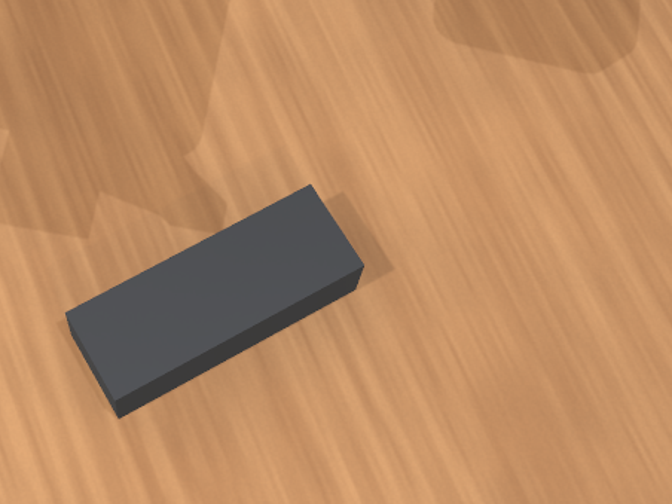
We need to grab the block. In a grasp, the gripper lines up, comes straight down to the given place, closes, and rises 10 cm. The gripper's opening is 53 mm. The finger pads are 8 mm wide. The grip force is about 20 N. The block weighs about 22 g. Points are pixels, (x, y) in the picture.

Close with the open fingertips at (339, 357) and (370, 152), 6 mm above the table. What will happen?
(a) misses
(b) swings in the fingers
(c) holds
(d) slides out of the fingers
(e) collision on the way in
d
